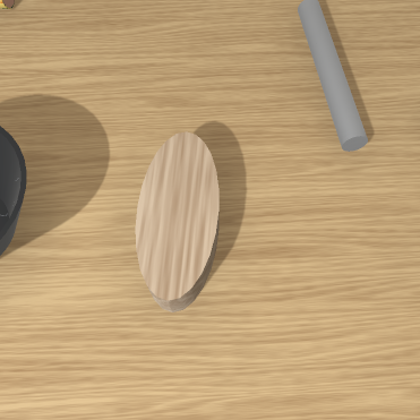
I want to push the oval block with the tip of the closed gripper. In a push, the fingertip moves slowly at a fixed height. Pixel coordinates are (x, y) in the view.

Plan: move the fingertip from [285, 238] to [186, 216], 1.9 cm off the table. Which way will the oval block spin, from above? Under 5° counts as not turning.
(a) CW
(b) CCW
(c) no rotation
c
